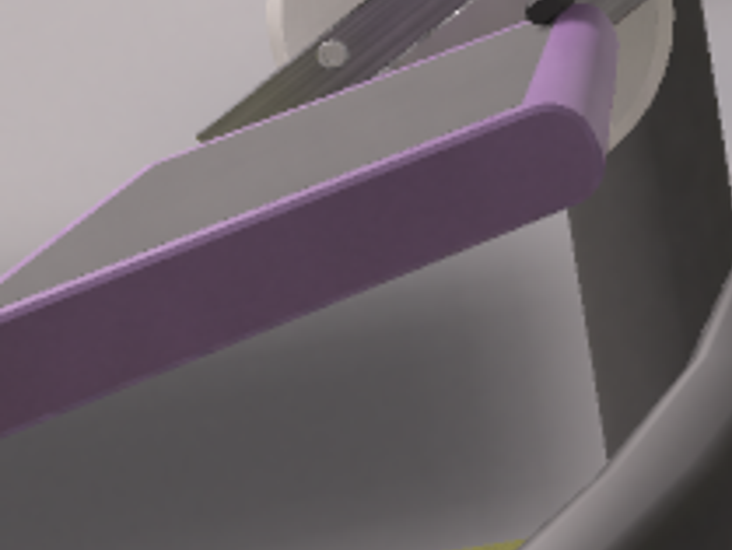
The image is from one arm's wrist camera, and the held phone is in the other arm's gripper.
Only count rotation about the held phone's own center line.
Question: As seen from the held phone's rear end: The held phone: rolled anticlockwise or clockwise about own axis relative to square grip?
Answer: Anticlockwise
